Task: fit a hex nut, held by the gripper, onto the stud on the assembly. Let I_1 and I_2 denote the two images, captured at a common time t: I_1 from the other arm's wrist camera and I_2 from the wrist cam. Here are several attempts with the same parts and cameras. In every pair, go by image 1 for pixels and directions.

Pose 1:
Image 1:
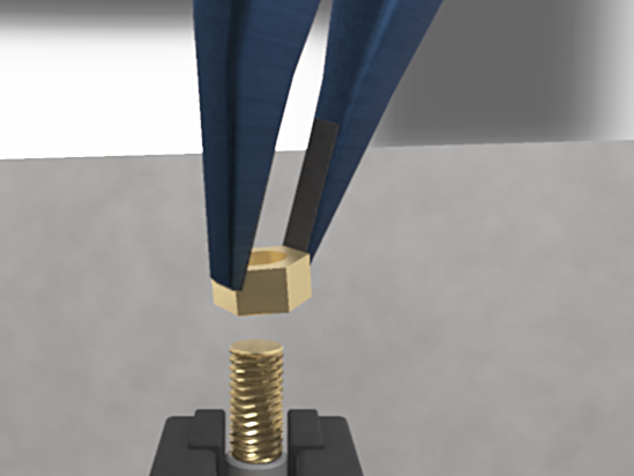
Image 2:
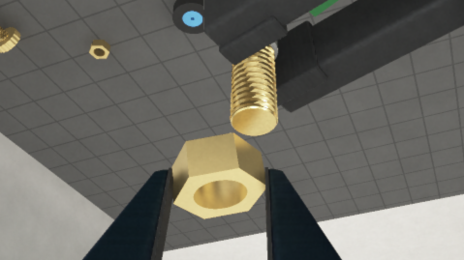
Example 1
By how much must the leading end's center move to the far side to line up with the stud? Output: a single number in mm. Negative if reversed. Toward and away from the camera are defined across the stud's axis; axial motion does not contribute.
-10.4
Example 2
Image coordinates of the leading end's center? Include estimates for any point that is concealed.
(262, 301)

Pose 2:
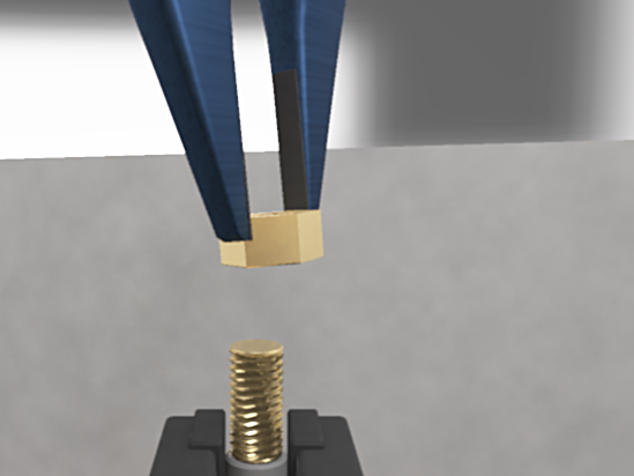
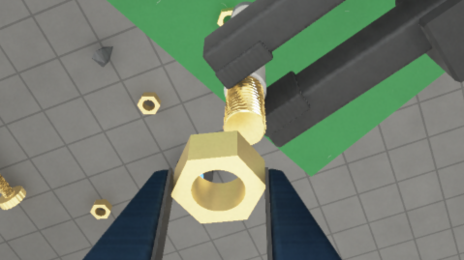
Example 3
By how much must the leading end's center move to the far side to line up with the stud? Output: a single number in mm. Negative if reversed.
-4.8
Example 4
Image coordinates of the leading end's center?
(272, 261)

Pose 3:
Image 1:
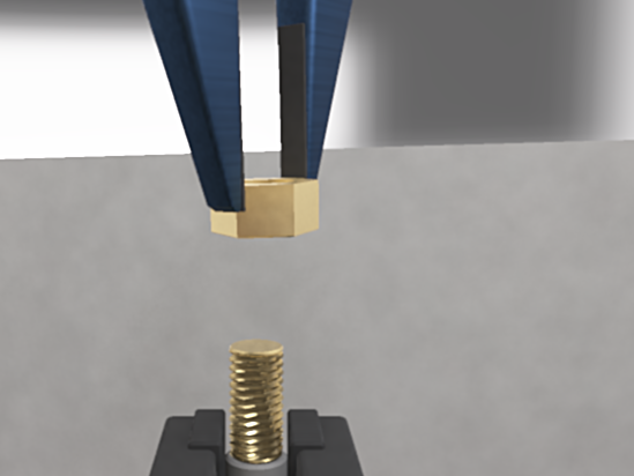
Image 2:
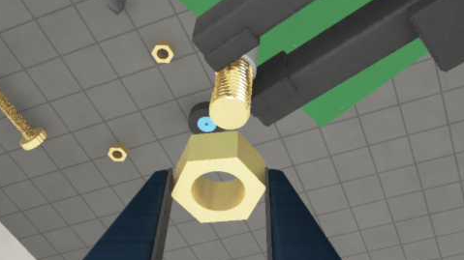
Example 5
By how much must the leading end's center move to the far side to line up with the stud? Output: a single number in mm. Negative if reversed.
1.4
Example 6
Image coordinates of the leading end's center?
(265, 231)
